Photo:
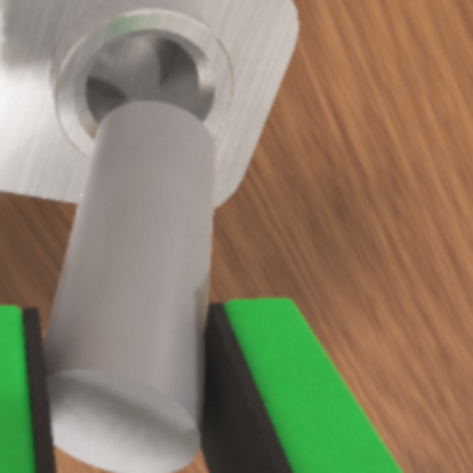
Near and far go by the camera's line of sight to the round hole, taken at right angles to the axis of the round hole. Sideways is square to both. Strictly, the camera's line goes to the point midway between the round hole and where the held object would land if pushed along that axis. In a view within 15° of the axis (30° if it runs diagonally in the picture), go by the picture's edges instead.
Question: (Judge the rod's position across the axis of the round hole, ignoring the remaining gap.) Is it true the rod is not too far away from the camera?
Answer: No
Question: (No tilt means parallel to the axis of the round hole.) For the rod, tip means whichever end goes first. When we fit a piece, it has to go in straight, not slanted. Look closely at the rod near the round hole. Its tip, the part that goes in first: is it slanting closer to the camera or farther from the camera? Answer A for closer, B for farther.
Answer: A
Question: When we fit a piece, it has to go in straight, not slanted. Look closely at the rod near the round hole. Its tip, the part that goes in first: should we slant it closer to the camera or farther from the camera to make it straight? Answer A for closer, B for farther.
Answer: B
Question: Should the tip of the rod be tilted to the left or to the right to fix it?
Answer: The tip should be tilted to the left.
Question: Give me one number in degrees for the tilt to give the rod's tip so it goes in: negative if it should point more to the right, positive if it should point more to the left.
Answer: +21.8°
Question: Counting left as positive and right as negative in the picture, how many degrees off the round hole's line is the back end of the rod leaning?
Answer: 21.8°
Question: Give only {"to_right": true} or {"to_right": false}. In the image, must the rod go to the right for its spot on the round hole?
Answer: {"to_right": true}
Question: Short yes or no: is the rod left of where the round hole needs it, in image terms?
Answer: Yes
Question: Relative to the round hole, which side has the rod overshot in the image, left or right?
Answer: Left
